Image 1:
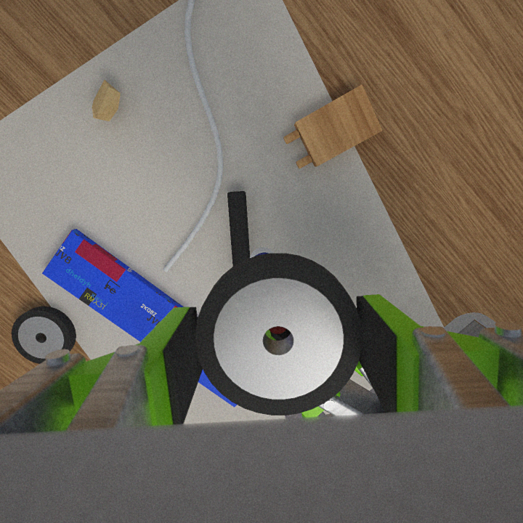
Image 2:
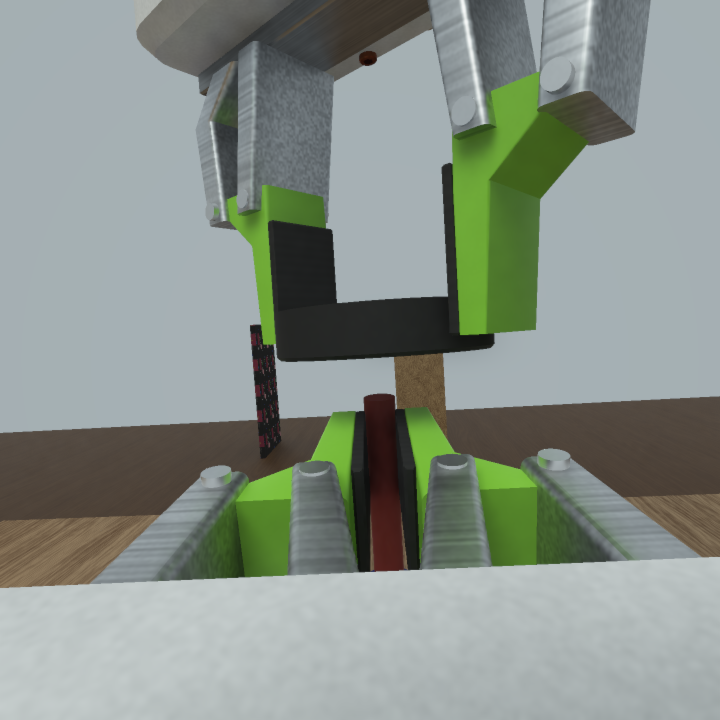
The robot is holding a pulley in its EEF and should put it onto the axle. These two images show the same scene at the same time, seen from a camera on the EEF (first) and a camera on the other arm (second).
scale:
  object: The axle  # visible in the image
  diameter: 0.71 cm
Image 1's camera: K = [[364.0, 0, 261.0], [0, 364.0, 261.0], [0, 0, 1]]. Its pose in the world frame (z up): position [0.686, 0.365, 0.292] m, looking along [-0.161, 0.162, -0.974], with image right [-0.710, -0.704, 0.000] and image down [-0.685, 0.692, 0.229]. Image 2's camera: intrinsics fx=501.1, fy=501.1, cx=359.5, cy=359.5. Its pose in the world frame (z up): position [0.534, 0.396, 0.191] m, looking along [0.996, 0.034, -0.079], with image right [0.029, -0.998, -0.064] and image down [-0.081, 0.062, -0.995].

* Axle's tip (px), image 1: (277, 324)
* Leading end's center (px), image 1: (277, 327)
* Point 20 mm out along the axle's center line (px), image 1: (284, 354)
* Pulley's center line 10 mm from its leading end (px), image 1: (278, 340)
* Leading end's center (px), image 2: (384, 353)
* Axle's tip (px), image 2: (379, 397)
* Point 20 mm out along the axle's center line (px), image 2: (373, 308)
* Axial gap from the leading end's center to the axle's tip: 9 mm
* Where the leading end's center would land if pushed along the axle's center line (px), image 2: (387, 393)
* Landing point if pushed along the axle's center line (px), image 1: (275, 315)
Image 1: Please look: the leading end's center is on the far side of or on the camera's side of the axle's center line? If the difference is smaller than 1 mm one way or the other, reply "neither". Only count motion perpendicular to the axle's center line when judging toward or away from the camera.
Camera's side
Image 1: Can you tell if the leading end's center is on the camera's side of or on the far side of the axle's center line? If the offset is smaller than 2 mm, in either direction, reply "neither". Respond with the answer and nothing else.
Camera's side
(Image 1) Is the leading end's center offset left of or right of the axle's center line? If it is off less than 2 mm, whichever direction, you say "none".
none
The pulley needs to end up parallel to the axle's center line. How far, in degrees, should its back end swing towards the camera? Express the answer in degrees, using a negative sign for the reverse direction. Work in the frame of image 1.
-6
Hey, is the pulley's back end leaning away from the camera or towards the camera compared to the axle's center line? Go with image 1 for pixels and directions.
Towards
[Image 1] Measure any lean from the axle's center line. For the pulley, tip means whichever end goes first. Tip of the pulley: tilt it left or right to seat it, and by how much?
Left by 4°
